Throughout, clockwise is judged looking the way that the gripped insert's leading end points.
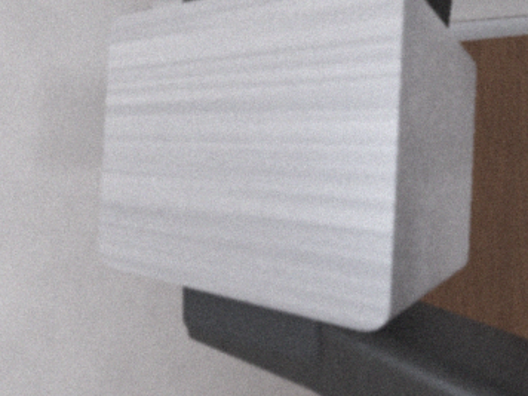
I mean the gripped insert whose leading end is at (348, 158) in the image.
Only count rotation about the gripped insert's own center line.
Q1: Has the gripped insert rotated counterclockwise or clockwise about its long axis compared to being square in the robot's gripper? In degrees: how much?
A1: 2° clockwise
